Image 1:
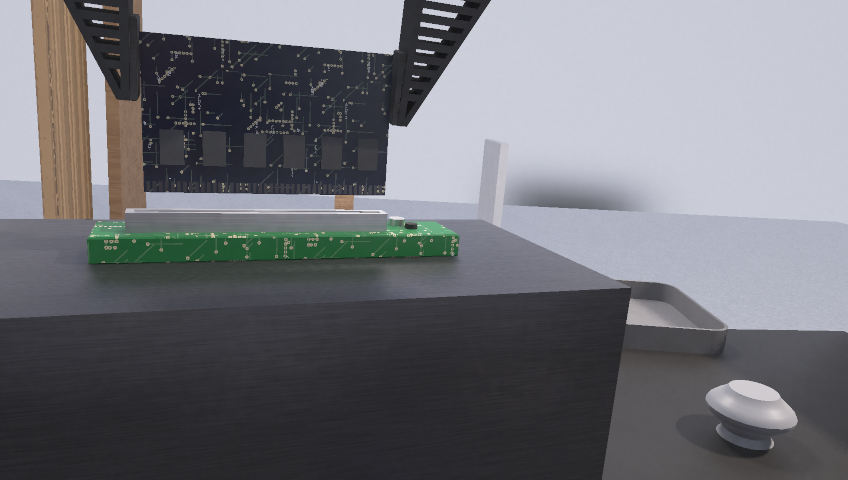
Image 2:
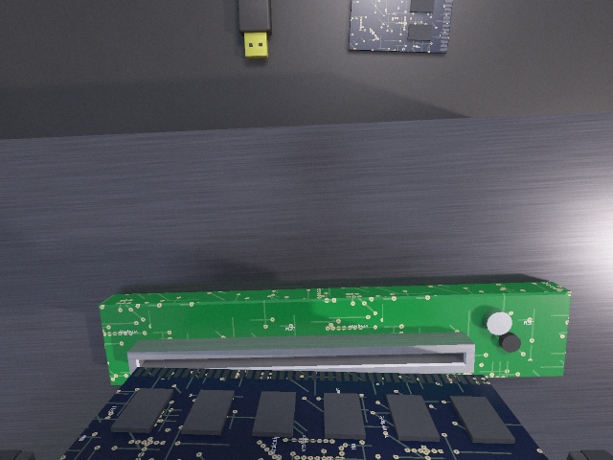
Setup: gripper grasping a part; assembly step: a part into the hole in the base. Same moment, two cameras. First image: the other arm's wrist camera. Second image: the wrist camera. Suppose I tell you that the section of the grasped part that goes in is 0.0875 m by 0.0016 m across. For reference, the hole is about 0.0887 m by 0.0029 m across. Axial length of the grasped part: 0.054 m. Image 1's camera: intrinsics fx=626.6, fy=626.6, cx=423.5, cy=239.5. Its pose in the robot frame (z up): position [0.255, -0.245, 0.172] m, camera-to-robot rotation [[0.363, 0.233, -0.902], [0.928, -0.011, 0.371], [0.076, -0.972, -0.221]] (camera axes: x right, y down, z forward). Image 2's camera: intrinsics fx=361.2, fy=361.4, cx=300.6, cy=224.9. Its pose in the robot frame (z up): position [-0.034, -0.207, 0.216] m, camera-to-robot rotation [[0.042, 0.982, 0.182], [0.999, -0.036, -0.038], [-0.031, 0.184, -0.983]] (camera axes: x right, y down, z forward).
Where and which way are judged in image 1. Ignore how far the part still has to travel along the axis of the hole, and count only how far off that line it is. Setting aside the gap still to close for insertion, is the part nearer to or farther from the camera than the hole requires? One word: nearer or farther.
farther
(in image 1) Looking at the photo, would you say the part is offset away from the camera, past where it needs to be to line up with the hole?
Yes
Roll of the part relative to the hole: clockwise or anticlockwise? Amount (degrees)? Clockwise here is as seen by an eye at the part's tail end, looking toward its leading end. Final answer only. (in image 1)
2° clockwise
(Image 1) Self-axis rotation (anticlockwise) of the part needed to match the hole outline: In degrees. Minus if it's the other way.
2
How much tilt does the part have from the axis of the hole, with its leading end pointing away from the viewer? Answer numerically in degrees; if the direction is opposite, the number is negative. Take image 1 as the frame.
0
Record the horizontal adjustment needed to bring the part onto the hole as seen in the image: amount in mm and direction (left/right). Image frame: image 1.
2.4 mm left
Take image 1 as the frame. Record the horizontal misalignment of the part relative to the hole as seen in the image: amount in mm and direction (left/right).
2.4 mm right
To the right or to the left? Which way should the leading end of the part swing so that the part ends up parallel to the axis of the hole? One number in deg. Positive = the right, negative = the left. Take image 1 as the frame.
0
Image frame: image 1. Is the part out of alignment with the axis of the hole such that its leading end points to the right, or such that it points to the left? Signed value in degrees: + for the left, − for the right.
0
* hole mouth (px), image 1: (264,211)
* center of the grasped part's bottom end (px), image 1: (271,193)
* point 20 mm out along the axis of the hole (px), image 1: (265,157)
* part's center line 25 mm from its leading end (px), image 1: (272,126)
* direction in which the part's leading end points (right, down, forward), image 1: [-0.07, 0.97, 0.23]
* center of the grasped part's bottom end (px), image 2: (307,373)
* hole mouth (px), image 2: (298,362)
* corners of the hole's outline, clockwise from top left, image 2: (141,361), (460,353), (460,363), (142,370)
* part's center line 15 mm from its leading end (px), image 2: (305,415)
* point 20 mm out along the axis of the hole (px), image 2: (295,413)
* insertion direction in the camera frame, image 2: [0.03, -0.18, 0.98]
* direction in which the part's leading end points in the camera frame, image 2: [0.04, -0.19, 0.98]
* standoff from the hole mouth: 6.5 mm
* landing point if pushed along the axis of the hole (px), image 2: (307,359)
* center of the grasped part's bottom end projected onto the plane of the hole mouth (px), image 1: (271,210)
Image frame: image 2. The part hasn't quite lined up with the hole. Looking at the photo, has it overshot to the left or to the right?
It has overshot to the right.
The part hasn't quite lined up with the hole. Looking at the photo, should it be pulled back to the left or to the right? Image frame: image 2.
It should be pulled back to the left.
